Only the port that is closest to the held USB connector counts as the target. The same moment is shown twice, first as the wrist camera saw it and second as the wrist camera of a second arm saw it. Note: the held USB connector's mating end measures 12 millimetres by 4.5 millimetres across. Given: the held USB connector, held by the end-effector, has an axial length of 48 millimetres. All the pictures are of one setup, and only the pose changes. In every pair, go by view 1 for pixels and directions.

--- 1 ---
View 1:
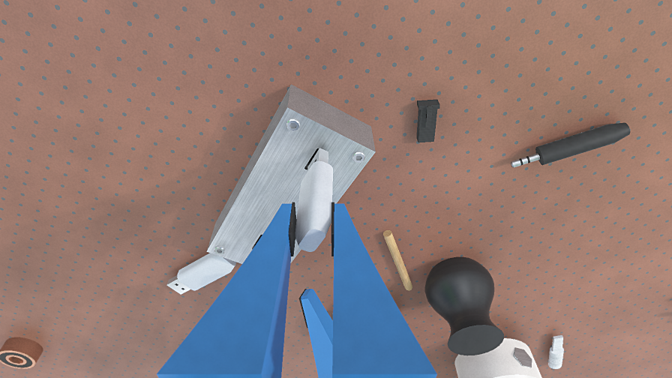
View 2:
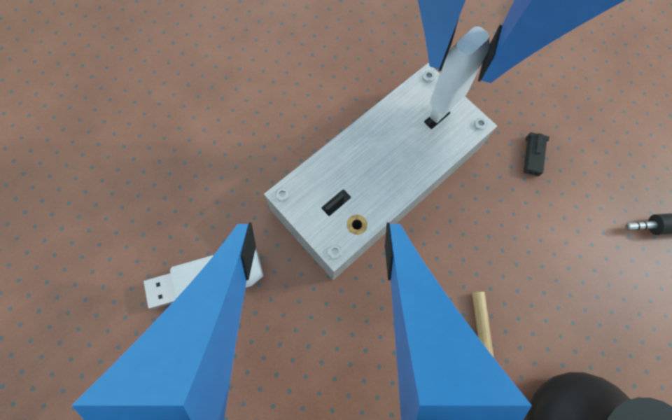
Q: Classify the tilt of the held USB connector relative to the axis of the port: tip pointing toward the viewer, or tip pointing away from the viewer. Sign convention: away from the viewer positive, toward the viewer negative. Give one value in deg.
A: -2
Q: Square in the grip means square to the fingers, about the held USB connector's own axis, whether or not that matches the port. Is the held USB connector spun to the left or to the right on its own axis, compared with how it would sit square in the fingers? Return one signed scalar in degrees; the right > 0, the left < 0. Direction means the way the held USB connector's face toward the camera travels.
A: +28
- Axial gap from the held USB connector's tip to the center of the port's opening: 2 mm

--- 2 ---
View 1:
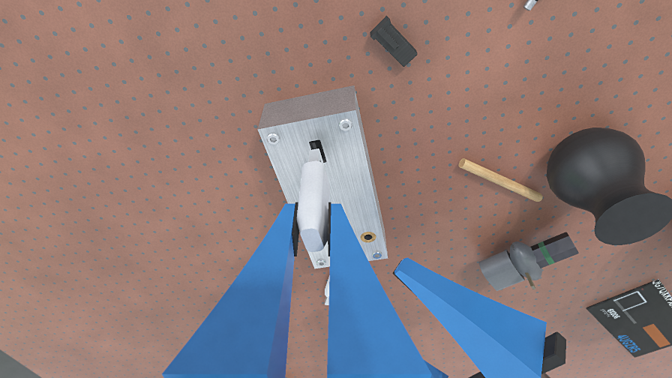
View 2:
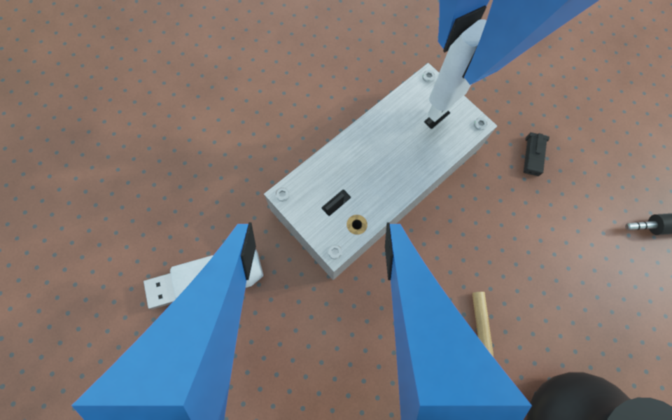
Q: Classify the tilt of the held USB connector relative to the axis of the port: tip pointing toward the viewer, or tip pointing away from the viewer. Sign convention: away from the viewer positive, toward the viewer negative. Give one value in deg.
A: 0
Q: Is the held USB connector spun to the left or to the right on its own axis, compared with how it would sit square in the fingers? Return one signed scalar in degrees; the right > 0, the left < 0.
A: -13
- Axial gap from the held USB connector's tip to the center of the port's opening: 6 mm

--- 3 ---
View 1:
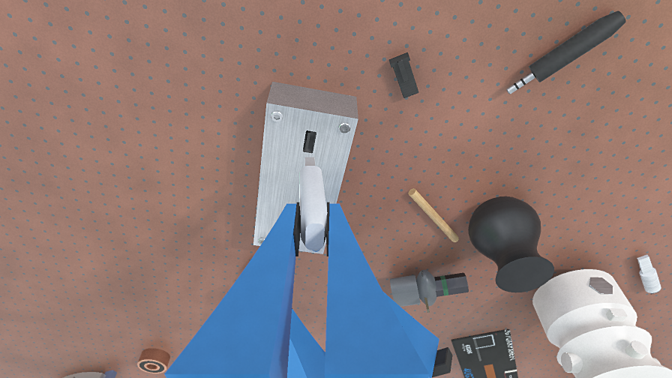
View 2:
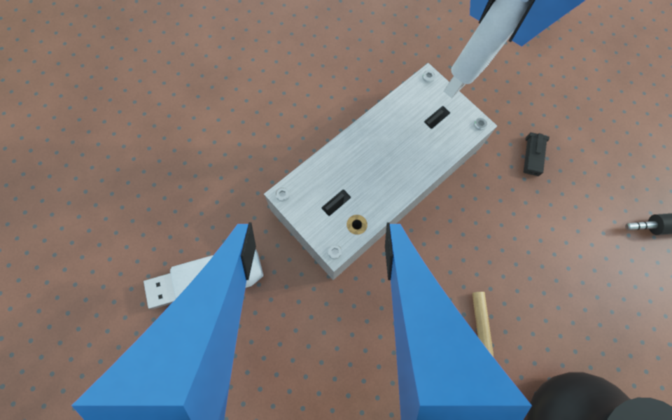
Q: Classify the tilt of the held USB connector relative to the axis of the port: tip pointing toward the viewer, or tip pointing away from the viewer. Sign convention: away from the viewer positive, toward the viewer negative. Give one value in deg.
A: +7
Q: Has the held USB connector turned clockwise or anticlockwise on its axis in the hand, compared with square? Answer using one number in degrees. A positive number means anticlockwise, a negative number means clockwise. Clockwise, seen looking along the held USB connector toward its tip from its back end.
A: -4
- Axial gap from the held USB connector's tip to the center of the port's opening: 24 mm

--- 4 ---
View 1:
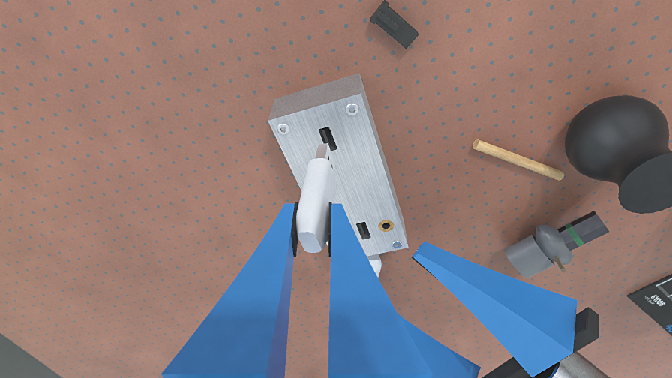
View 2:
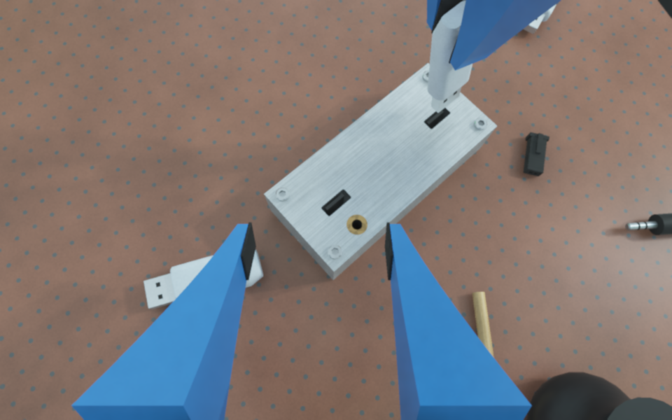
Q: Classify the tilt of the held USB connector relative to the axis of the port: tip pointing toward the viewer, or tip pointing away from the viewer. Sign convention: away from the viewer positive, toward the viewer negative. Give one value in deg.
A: -8
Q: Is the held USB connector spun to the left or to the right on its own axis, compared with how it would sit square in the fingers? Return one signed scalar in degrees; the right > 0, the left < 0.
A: -15
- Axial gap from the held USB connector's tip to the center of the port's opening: 13 mm

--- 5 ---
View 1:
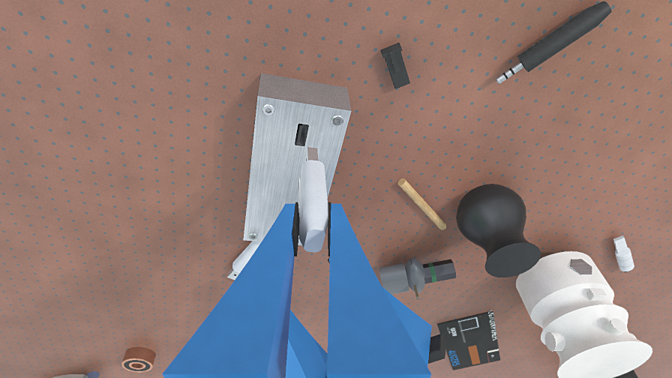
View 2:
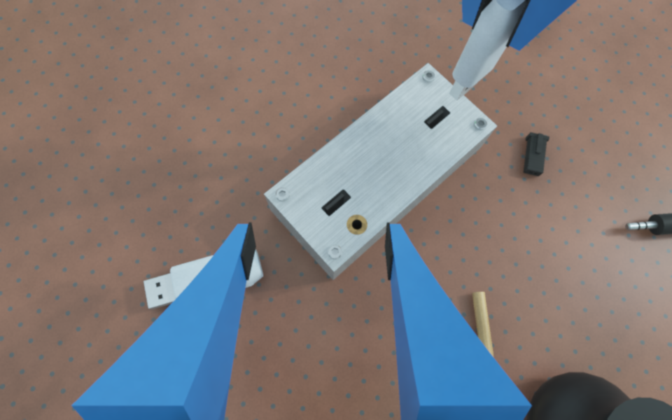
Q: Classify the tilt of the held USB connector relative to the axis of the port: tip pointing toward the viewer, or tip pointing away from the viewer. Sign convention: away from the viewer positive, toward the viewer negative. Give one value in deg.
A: 0
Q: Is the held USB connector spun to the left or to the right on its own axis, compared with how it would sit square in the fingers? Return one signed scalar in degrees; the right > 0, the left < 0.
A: +12
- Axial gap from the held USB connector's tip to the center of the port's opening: 23 mm
